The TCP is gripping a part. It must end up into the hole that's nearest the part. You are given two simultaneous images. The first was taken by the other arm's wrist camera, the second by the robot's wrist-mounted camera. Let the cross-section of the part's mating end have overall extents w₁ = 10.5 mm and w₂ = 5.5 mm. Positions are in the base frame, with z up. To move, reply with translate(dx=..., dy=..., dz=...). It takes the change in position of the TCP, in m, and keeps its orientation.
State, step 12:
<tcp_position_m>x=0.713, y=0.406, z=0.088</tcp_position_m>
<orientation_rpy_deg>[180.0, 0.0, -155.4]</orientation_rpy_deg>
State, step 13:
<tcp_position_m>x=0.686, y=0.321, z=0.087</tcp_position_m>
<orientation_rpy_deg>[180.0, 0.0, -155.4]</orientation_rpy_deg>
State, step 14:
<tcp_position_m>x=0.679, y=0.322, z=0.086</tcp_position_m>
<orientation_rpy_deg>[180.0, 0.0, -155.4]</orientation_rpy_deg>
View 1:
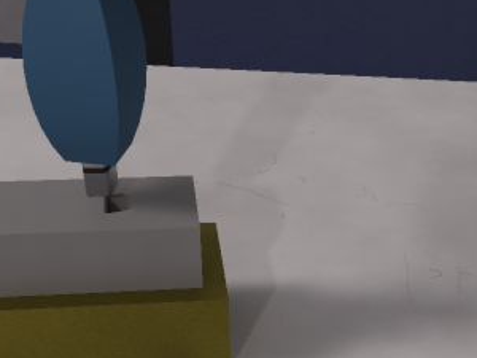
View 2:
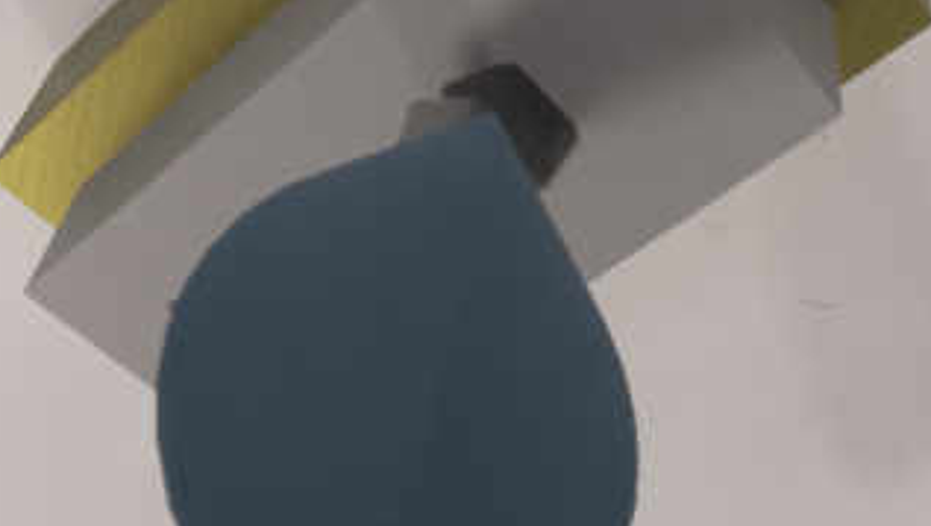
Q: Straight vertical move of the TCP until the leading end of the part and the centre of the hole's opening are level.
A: translate(dx=0.000, dy=0.000, dz=-0.003)

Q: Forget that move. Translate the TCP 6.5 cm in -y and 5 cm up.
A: translate(dx=0.000, dy=-0.065, dz=0.050)
